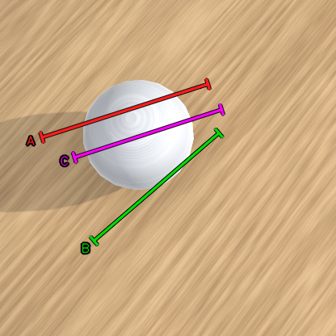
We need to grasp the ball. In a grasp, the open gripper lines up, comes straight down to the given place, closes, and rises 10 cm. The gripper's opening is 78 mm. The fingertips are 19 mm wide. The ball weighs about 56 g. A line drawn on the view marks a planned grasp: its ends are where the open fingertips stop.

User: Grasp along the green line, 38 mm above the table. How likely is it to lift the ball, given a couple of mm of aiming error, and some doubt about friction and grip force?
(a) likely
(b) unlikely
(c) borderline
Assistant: b
